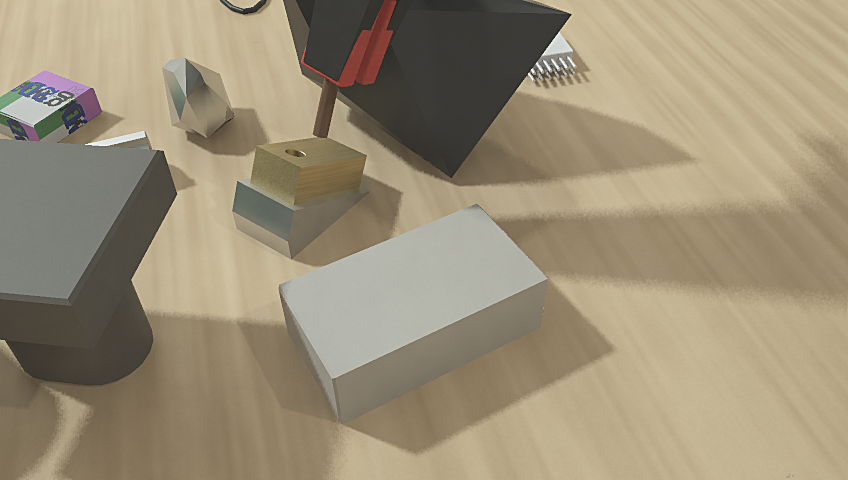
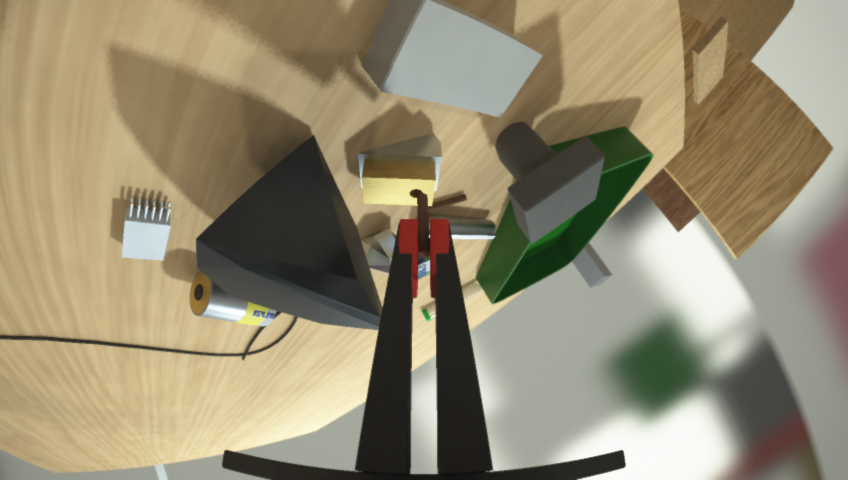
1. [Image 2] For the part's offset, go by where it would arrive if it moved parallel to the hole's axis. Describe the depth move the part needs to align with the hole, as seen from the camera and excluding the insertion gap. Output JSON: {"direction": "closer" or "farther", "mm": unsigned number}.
{"direction": "farther", "mm": 9.6}
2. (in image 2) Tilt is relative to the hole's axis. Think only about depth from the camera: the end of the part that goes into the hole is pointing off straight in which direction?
Away from the camera
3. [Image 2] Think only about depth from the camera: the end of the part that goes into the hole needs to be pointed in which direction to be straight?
Toward the camera
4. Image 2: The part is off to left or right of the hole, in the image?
Right
